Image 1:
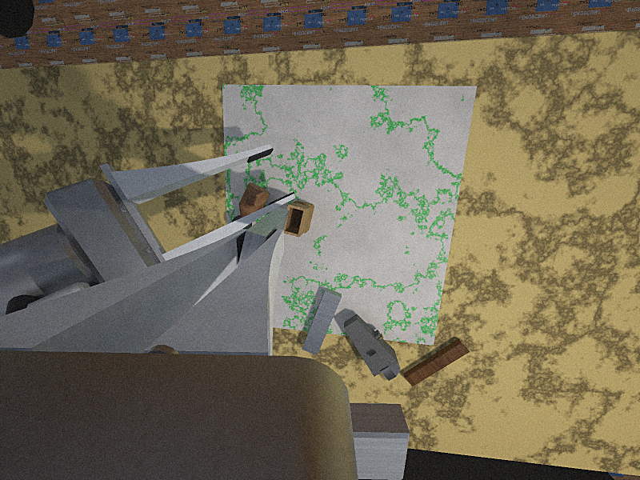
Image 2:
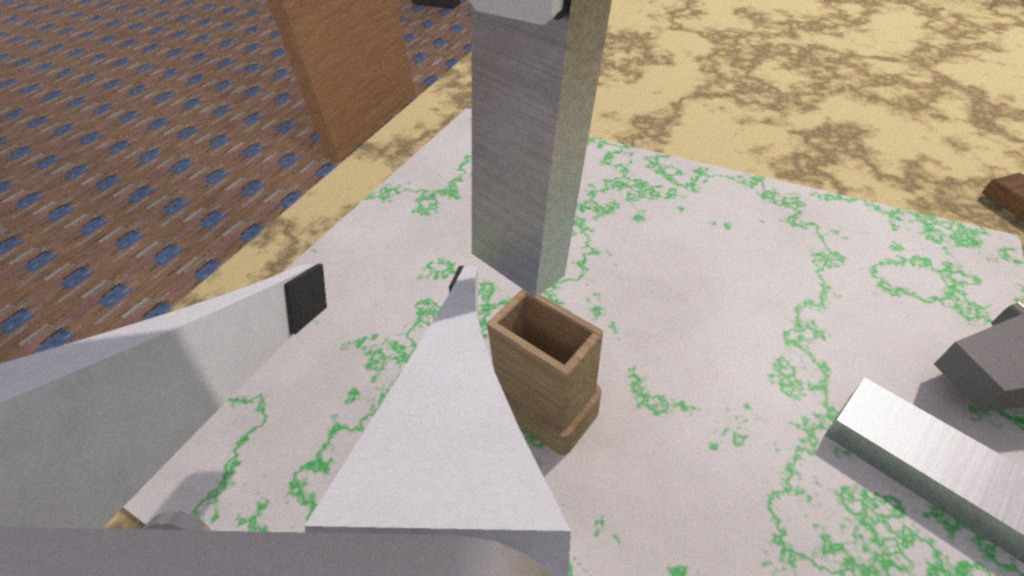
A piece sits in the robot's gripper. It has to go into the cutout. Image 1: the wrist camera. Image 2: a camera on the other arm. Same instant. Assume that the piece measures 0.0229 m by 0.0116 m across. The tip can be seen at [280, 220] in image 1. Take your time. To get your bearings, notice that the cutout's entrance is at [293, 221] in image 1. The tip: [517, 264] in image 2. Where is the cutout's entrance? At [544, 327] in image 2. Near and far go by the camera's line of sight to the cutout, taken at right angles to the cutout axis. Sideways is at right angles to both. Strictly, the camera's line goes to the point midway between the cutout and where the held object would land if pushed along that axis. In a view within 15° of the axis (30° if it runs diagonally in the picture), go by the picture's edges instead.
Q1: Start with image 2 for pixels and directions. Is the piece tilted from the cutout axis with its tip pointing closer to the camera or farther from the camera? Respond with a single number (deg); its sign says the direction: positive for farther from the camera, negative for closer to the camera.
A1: -3.4
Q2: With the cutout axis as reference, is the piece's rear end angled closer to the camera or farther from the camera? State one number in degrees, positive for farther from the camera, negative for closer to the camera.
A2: 3.4
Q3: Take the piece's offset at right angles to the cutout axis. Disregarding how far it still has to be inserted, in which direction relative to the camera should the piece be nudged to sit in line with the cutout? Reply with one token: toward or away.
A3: away
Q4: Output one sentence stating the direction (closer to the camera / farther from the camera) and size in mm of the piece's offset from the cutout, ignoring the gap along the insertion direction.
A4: The piece is 3 mm closer to the camera.
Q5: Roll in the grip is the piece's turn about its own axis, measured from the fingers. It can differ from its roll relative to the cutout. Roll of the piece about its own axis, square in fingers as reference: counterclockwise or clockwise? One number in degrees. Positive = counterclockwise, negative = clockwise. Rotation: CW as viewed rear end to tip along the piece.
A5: -17.1
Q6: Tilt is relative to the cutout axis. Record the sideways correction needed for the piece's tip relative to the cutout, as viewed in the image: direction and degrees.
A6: Right, 6.3°
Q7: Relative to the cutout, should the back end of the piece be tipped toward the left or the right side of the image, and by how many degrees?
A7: Toward the left side, 6.3 degrees
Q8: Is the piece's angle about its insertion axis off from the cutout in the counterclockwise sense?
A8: No.
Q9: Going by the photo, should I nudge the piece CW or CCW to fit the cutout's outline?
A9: Nudge it 3.9° CCW.
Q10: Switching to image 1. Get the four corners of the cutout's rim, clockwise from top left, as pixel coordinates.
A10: [289, 207], [303, 210], [297, 234], [284, 230]
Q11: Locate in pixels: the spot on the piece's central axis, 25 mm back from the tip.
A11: [275, 225]
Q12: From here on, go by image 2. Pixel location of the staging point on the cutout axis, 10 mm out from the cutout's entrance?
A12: [543, 306]
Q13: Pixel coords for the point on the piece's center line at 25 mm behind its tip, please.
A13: [524, 183]
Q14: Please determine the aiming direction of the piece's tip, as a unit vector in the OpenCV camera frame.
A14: [-0.05, 0.71, 0.70]
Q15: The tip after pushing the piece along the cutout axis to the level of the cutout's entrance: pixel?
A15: [522, 335]
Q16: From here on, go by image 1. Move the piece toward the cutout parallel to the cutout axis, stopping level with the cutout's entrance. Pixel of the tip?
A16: [288, 216]
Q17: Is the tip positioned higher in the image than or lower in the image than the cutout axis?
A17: higher
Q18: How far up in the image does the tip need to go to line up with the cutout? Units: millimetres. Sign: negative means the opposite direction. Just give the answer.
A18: -7
